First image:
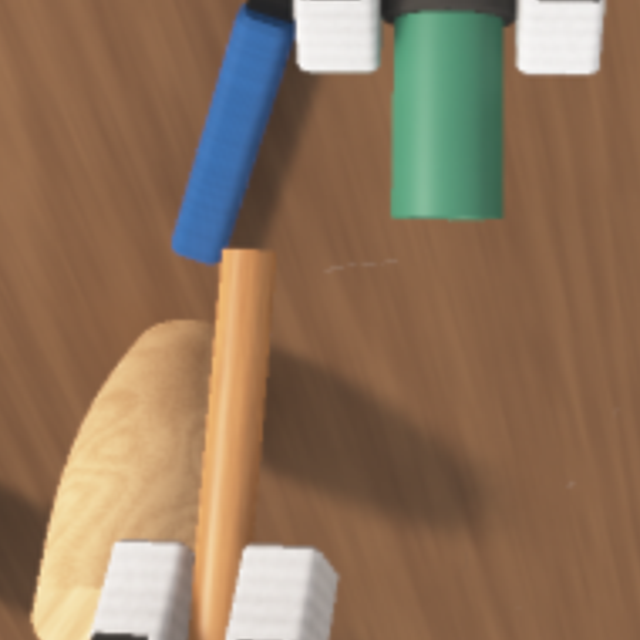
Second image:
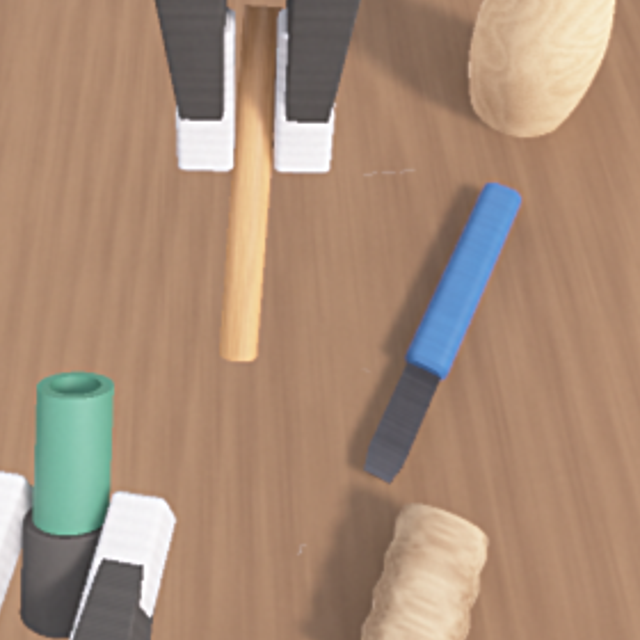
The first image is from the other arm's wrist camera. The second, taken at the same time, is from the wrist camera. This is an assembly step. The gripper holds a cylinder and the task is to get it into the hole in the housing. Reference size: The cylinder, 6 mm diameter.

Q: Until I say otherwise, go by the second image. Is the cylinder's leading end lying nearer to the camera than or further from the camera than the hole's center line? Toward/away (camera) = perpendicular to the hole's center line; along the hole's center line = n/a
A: further
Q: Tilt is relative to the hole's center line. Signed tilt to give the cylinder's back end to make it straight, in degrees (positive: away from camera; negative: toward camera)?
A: +4°
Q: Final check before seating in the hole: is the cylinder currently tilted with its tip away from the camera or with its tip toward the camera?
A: It is tilted with its tip 4° away from the camera.
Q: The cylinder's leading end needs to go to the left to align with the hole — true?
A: yes
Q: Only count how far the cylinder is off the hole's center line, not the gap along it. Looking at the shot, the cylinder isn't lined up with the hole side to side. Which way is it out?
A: Right
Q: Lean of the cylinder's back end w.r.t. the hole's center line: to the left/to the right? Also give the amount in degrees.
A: right, 1 degree
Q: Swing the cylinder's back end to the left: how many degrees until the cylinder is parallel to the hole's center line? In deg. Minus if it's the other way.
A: 1
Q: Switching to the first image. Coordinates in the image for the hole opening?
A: (447, 218)
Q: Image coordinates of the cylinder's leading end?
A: (249, 250)
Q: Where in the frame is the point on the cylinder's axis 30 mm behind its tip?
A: (225, 537)
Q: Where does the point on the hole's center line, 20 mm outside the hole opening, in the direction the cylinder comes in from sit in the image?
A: (445, 421)
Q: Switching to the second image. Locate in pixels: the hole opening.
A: (75, 384)
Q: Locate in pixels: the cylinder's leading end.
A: (237, 354)
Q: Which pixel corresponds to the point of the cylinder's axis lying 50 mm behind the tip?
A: (260, 41)
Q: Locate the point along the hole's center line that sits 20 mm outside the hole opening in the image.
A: (79, 255)
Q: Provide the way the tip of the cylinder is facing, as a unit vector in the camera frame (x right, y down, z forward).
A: [-0.07, 0.99, 0.13]
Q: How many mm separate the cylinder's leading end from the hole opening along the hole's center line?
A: 3.5 mm
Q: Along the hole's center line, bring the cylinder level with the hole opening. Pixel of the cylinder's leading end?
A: (237, 375)
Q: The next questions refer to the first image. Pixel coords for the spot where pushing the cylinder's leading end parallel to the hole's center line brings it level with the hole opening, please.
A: (251, 219)
